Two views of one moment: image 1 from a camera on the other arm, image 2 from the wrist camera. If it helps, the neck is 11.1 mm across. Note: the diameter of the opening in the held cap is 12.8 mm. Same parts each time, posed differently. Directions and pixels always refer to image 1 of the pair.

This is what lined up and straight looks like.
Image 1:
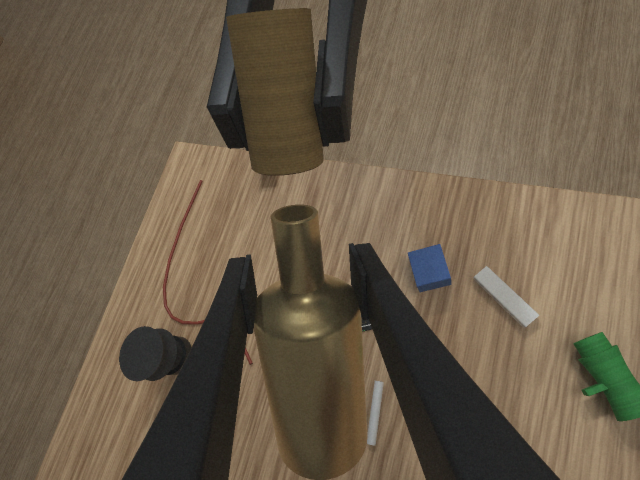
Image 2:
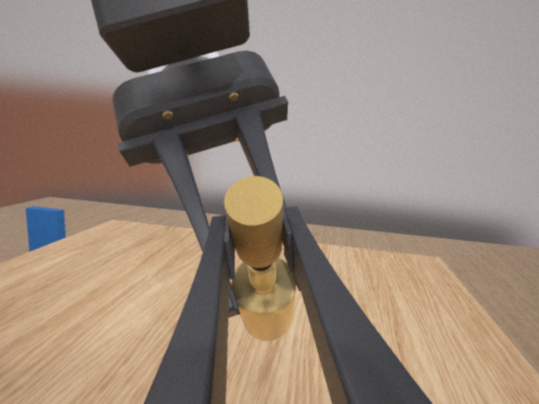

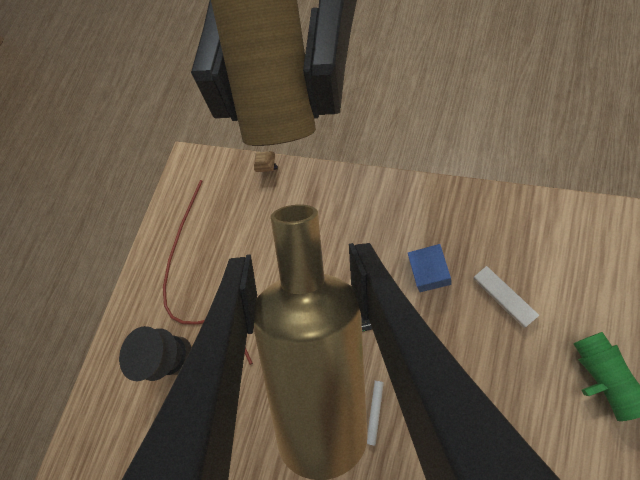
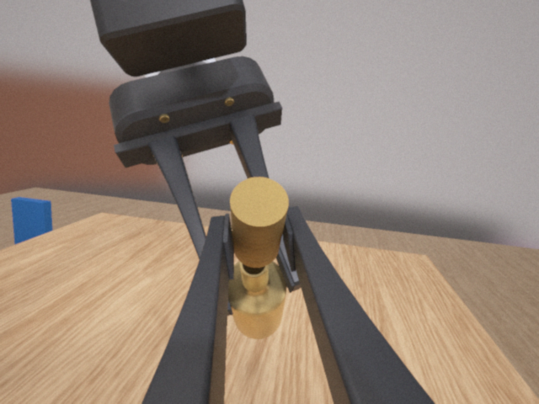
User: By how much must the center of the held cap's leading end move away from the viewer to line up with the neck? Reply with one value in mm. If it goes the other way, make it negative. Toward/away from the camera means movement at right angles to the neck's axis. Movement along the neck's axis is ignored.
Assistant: -1.1
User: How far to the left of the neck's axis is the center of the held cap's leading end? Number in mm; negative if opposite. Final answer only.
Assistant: 1.0
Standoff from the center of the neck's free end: 17.8 mm

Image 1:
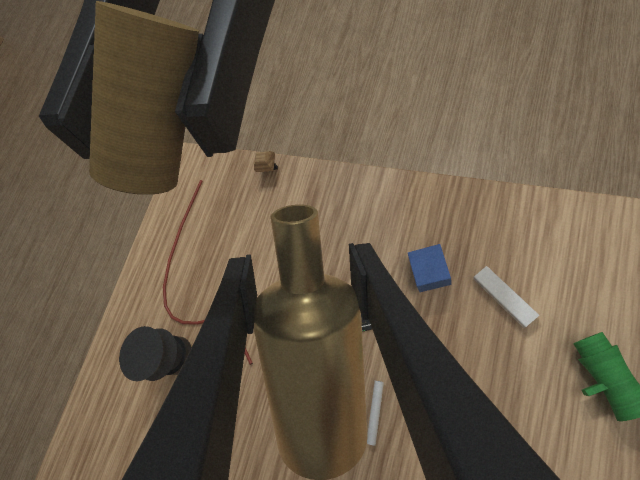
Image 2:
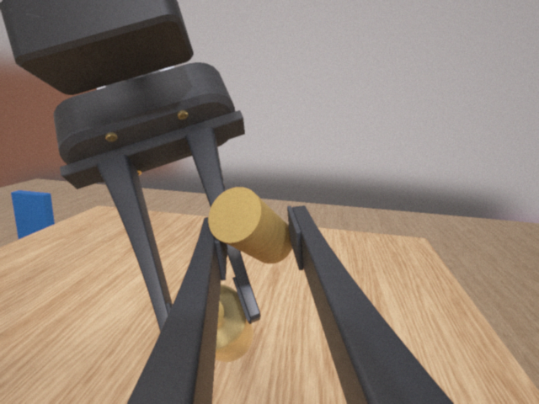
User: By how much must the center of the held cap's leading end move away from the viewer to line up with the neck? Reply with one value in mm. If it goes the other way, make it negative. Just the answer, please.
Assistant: 0.9
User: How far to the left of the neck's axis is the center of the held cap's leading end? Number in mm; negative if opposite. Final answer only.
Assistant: 30.9
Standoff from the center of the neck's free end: 14.5 mm
